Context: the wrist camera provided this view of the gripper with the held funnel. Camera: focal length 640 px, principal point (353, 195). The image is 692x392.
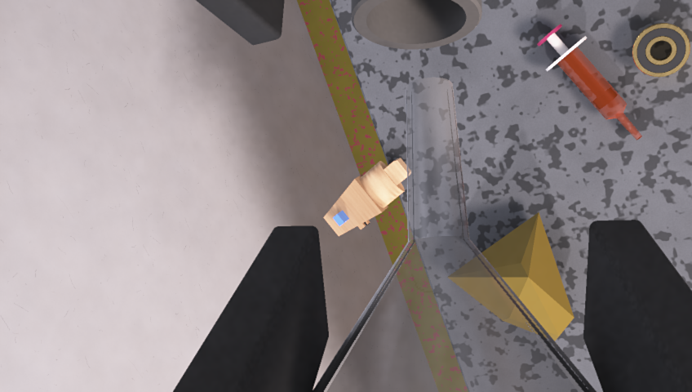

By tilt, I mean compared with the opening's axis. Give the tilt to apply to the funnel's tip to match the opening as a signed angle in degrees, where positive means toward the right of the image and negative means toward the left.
+2°

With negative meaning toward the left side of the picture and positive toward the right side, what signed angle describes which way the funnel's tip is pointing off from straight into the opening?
-2°

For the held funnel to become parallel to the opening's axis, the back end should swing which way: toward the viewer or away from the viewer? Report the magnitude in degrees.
toward, 1°

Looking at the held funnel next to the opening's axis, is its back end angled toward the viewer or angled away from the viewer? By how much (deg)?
away, 1°

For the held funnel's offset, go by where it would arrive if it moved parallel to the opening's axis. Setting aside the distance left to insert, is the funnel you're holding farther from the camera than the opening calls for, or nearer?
Farther

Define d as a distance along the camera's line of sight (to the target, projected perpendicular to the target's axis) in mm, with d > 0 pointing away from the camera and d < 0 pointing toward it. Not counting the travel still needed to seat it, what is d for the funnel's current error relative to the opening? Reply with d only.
3.0

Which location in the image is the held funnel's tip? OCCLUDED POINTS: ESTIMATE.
(429, 86)

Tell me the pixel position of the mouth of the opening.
(415, 21)

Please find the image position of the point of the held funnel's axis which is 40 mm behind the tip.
(445, 356)

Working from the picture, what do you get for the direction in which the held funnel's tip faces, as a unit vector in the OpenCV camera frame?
[-0.03, -0.98, 0.21]

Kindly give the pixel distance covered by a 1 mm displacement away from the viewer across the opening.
3.3

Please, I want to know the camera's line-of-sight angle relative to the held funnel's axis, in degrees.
68°

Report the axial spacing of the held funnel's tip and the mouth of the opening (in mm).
9.5 mm

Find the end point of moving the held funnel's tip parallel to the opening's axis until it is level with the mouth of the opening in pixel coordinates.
(428, 30)

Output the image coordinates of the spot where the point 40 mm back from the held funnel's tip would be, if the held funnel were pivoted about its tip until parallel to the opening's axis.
(433, 356)

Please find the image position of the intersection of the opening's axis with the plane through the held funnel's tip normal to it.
(416, 78)

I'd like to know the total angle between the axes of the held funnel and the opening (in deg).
3°
